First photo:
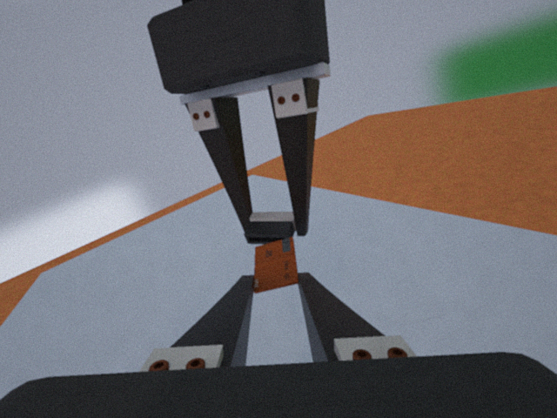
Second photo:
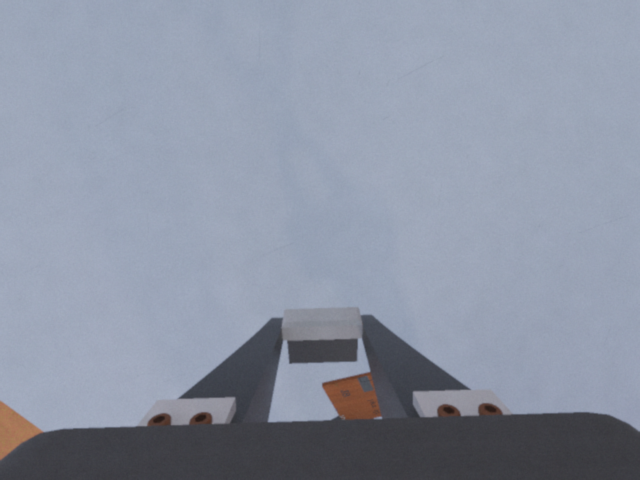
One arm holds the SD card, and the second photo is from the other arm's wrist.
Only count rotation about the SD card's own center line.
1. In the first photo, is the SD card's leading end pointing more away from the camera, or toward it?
away
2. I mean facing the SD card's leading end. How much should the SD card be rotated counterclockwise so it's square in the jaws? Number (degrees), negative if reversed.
+17.0
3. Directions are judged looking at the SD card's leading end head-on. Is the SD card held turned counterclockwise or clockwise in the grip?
clockwise
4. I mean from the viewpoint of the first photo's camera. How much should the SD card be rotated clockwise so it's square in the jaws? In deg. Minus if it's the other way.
+17.0
